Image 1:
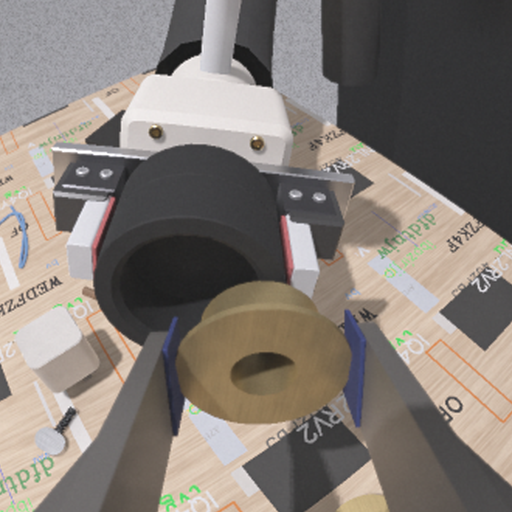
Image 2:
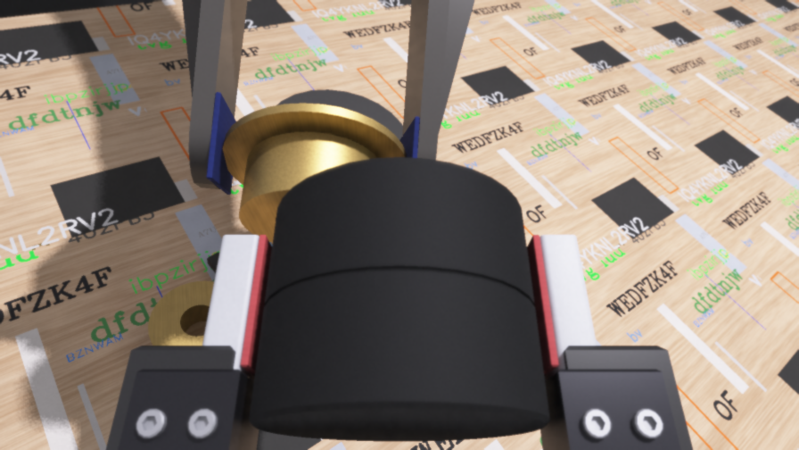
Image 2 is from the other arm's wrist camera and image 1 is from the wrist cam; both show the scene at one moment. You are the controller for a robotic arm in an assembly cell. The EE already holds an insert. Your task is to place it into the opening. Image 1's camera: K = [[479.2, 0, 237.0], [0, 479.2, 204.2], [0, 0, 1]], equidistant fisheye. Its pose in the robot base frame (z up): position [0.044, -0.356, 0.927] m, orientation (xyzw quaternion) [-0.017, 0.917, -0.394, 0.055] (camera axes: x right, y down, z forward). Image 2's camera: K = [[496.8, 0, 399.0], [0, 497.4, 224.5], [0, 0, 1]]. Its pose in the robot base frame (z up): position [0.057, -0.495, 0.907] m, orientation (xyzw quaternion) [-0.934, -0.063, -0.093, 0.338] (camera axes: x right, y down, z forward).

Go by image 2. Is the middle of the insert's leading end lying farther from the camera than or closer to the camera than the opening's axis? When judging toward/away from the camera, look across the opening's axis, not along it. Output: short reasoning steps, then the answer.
Image 2: leading end at (312, 223), opening at (399, 227)
Image 1: leading end at (260, 327), opening at (188, 297)
Let g be the gap along the axis, d the offset away from image 2's camera, and s the offset to the right in image 2
s ≈ -19.1 mm
In image 2 it looks 0.8 mm out along the axis: 0.88 g - 0.47 d - 0.05 s = 0.8
In image 1 it looks 6.1 mm out along the axis: 0.69 g + 0.72 d + 0.08 s = 6.1
Solving: g = 3.6 mm, d = 7.1 mm
=> Farther

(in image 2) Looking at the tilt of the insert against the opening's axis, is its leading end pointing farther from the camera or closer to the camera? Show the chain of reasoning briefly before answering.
Leading end at (312, 223)
10 mm back along its center line: (315, 185)
If it were straight, that would be at (315, 186)
The difference has a component of 1.2 px closer to the camera
At about 2.3 px/mm, that's 1.2 / 2.3 = 0.5 mm
Its back end leans asin(0.5 / 10) = 3° that way, so its leading end points farther from the camera
=> Farther
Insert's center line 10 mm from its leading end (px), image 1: (262, 354)
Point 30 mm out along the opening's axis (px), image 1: (179, 391)
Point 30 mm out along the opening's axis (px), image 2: (399, 117)
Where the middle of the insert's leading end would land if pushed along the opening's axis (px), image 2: (311, 238)
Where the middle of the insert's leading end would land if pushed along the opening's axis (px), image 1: (260, 318)
